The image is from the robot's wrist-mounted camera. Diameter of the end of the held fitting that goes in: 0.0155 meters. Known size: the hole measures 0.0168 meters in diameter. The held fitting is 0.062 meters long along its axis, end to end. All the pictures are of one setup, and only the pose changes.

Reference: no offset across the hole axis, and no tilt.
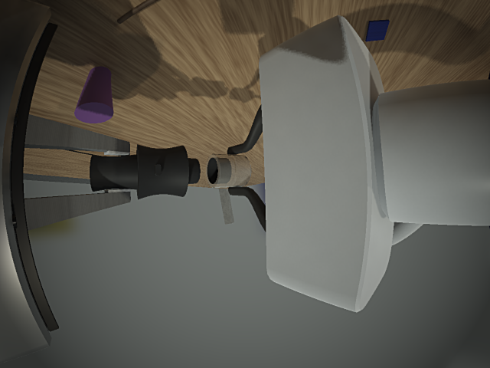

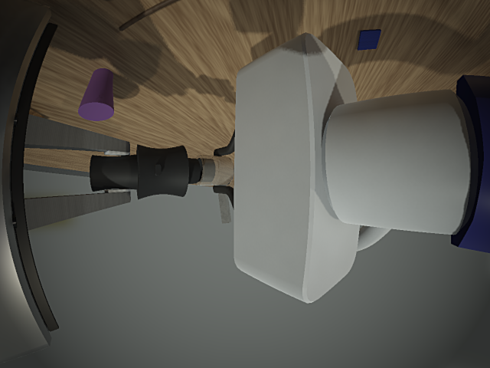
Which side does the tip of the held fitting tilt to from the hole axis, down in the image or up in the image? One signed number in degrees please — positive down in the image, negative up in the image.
-2

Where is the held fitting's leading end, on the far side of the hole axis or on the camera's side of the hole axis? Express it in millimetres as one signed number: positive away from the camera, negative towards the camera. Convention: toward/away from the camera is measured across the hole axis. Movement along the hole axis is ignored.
-17

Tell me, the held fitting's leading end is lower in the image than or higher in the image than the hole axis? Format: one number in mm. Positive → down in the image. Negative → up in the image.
1

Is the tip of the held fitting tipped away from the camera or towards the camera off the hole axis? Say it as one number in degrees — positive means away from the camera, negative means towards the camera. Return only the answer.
0
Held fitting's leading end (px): [196, 170]
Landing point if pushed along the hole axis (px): [207, 171]
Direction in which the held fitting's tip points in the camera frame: [0.83, -0.04, 0.56]
